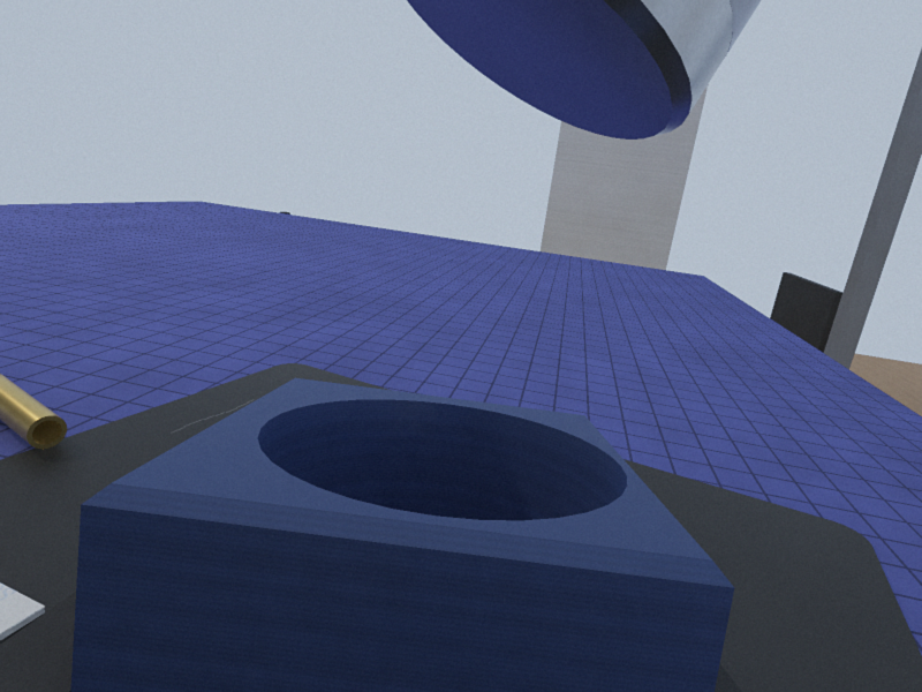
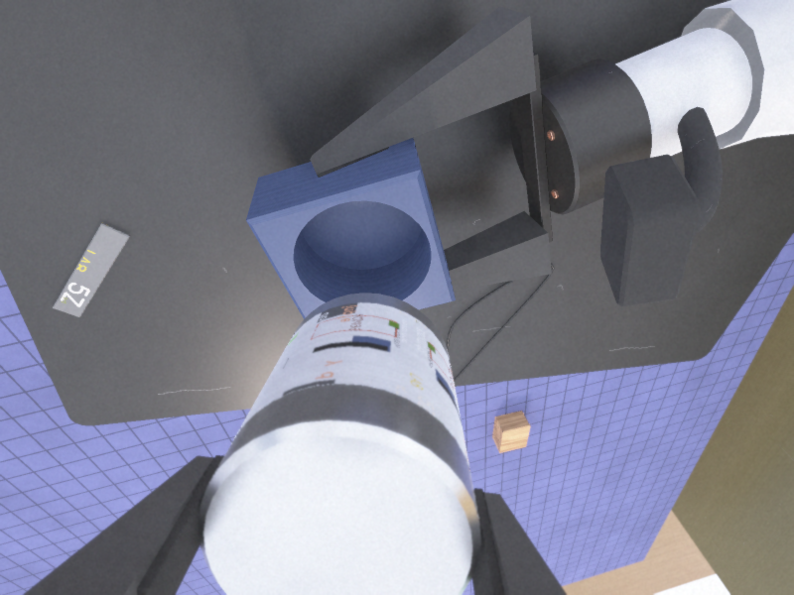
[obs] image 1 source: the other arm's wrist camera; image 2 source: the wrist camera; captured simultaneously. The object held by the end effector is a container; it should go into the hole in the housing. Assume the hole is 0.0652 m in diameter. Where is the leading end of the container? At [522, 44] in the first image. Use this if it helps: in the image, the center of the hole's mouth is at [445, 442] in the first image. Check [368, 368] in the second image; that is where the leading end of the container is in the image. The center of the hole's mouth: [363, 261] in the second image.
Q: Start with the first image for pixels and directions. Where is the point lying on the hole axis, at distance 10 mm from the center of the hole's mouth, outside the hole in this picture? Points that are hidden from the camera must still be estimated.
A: [452, 389]
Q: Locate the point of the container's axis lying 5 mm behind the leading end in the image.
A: [539, 16]
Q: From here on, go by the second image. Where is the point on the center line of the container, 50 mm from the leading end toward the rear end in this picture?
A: [354, 454]
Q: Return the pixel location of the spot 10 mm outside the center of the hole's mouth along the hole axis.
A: [363, 274]
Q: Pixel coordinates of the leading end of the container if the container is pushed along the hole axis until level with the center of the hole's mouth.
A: [364, 253]
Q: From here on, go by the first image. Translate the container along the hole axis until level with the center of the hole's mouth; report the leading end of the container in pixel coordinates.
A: [468, 449]
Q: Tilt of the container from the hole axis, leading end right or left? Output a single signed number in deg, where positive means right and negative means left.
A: -24
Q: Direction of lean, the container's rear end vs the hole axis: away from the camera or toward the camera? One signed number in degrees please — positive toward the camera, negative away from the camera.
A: 1
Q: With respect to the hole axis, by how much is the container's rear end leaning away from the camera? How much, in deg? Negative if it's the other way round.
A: -1
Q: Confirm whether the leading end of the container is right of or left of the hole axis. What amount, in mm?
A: right, 4.3 mm
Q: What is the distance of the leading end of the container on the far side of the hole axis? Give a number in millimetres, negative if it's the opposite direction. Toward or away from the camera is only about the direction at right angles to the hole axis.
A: -2.0
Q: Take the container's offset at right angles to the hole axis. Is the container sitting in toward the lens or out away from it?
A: in
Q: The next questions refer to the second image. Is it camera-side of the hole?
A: Yes.
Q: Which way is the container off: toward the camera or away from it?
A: Toward the camera, 4.7 mm.
